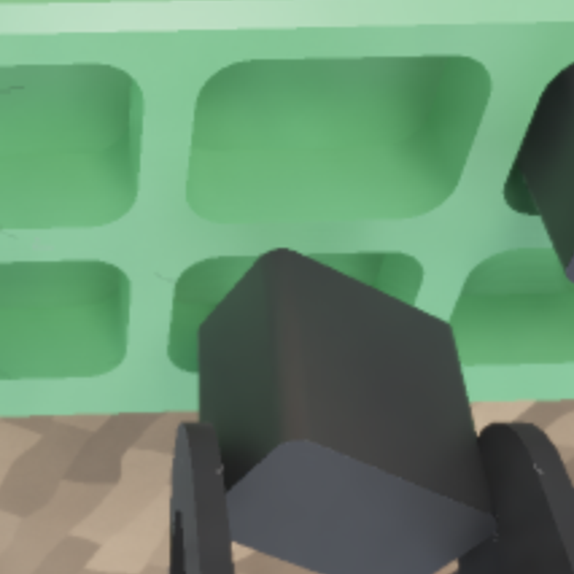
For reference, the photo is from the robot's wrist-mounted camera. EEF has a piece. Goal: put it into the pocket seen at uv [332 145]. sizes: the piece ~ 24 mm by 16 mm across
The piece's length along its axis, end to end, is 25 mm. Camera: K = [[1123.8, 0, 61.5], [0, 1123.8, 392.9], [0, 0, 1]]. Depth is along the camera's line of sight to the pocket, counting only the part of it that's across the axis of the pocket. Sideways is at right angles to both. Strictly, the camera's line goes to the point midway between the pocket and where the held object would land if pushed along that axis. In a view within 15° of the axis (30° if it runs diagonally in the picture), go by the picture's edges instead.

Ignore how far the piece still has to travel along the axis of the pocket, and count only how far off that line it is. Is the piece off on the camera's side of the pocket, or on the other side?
the other side
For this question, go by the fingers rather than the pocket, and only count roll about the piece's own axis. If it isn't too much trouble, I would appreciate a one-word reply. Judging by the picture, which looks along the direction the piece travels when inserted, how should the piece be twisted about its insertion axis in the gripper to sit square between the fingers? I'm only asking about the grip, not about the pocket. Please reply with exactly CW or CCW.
CCW
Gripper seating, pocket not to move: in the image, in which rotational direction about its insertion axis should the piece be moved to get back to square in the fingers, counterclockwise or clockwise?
Counterclockwise
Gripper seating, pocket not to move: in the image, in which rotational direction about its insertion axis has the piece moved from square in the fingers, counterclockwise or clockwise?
Clockwise
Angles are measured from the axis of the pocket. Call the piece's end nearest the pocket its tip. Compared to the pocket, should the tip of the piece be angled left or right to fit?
Left.
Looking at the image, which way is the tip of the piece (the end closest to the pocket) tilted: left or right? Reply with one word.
right
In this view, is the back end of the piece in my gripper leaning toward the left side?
Yes
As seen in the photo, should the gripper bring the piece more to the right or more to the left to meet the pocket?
It should bring it more to the right.
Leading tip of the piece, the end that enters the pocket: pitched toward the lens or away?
Away
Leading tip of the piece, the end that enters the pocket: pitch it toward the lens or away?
Toward the lens
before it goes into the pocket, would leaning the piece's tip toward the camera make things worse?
no
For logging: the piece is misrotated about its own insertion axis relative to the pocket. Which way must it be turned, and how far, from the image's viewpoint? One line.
counterclockwise 27 degrees
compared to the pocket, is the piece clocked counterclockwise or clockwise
clockwise
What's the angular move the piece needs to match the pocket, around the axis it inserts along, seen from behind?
27 degrees counterclockwise
